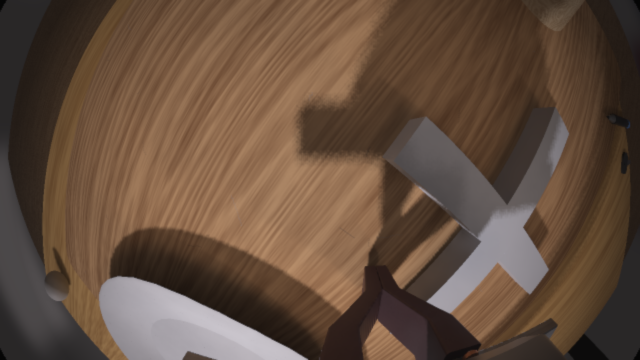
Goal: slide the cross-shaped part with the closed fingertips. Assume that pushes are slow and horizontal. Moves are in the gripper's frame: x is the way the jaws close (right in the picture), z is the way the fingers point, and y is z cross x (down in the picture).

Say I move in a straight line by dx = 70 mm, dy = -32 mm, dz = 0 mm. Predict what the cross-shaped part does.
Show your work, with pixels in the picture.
The push goes from (373, 282) to (496, 218).
In the picture, it goes mostly right.
The center of mass is at (493, 227). Projected to the push's height, it's at (488, 224).
The push's line passes through the center of mass.
Pushing right, through the center of mass, slides it with almost no turn.
Answer: It slides along with almost no turn.
